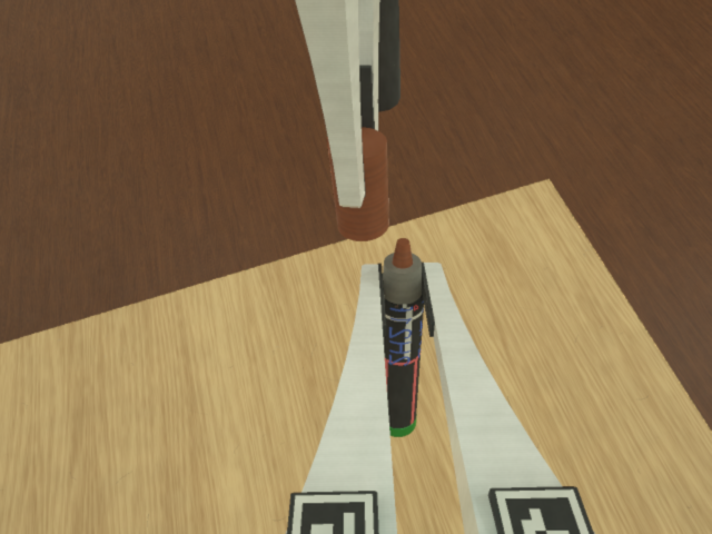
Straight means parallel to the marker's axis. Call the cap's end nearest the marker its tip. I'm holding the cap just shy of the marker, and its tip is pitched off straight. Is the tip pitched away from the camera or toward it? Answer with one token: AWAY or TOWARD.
AWAY
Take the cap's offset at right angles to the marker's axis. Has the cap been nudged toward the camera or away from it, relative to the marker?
Away from it
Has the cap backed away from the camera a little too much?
Yes
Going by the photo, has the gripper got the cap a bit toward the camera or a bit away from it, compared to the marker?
A bit away from the camera, 5.1 mm.
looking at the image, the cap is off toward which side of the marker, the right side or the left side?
the left side
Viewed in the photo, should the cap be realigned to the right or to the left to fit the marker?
Right
